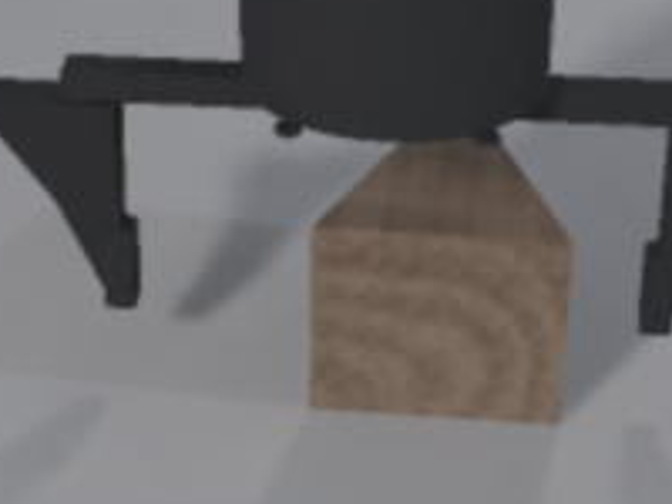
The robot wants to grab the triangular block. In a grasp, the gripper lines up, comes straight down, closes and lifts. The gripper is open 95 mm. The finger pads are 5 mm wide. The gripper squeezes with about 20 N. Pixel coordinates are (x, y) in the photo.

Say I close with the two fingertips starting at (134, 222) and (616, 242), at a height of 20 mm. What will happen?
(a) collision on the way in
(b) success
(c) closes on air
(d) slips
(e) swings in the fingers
b
